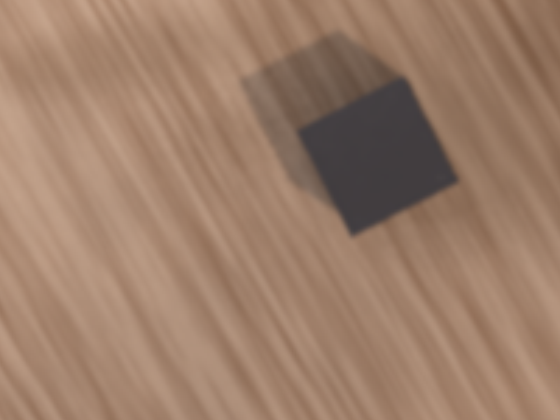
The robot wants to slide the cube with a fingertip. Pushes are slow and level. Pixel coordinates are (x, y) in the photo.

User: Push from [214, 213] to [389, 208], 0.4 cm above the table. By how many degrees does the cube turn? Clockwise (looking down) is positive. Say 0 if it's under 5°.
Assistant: -42
